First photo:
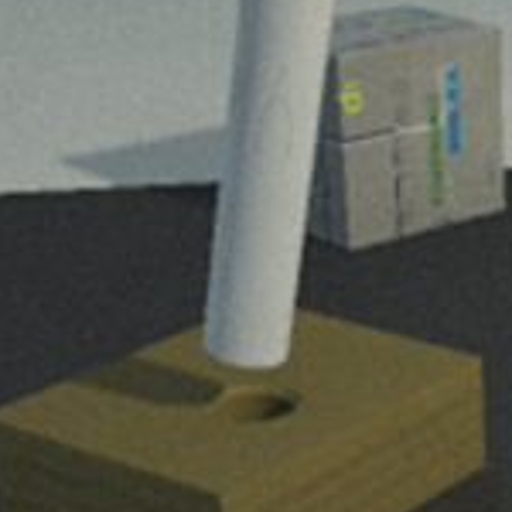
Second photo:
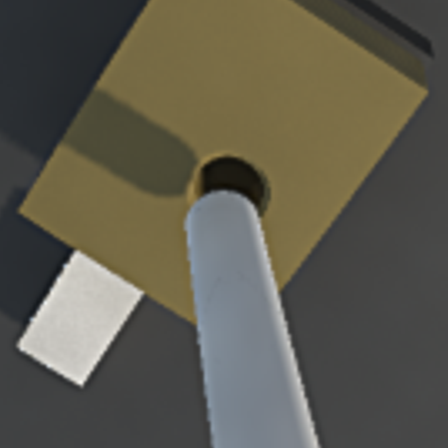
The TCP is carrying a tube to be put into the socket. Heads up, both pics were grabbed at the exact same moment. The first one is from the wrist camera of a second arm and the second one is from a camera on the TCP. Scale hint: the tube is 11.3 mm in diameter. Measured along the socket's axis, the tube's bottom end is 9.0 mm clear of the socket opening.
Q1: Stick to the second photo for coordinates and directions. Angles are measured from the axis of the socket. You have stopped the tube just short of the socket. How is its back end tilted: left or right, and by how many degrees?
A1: Right, 12°
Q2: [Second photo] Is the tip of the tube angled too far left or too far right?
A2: Too far left
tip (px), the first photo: (245, 348)
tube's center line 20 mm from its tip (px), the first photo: (261, 214)
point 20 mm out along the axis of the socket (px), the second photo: (211, 242)
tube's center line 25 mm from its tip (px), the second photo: (237, 306)
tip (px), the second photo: (222, 224)
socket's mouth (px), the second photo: (228, 191)
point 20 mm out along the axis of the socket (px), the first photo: (238, 268)
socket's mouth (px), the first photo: (252, 402)
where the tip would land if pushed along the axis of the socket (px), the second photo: (229, 201)
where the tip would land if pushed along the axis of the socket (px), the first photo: (251, 407)
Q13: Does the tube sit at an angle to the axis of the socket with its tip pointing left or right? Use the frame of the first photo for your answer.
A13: left
